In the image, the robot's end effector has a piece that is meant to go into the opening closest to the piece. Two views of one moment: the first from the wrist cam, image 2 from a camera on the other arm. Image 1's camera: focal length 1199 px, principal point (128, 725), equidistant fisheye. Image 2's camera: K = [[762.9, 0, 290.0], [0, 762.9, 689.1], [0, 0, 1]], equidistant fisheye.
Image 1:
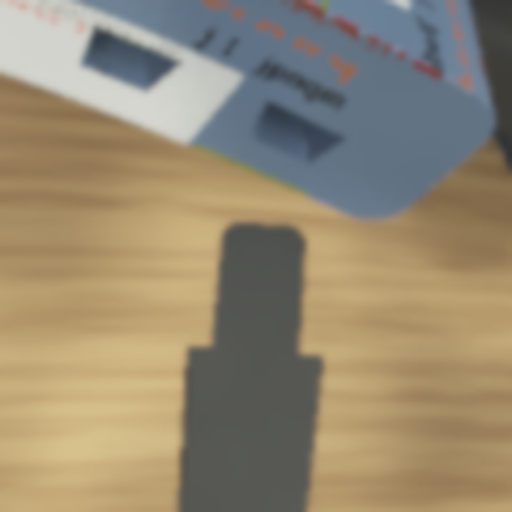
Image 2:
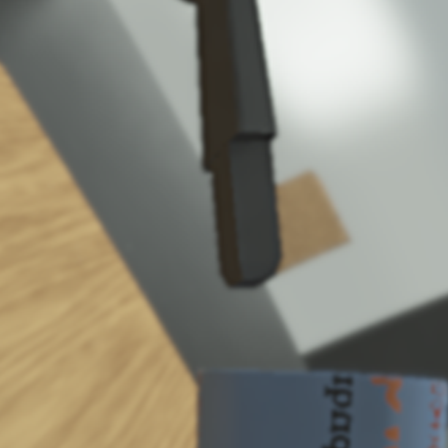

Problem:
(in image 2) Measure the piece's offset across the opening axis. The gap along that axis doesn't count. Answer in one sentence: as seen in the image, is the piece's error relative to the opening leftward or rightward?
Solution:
Its error is leftward.
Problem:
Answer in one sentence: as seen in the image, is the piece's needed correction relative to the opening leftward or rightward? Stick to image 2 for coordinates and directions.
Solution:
Its needed correction is rightward.
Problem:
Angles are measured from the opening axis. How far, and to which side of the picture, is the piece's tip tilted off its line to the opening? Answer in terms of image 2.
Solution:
7° to the right
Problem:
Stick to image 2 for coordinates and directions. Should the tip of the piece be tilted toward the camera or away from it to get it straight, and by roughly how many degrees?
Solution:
Away from the camera, 2°
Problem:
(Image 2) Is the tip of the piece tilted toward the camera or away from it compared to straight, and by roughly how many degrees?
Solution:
Toward the camera, 2°
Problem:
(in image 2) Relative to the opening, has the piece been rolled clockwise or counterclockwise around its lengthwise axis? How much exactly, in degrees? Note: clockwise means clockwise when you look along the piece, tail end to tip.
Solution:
32° counterclockwise
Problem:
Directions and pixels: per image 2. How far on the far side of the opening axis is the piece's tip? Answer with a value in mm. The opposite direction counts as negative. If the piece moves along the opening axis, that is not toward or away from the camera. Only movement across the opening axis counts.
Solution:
1.2
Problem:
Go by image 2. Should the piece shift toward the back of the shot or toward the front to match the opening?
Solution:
Toward the front
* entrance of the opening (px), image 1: (292, 135)
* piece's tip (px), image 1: (264, 232)
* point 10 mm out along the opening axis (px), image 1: (296, 204)
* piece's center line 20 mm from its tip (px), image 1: (251, 405)
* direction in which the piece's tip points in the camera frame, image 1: [0.11, -0.97, 0.21]
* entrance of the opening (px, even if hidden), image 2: (293, 378)
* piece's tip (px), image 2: (250, 284)
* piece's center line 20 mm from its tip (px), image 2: (234, 116)
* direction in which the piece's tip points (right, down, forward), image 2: [0.09, 0.94, 0.34]
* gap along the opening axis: 10.2 mm
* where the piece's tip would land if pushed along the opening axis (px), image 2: (246, 376)
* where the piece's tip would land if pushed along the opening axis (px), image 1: (262, 162)
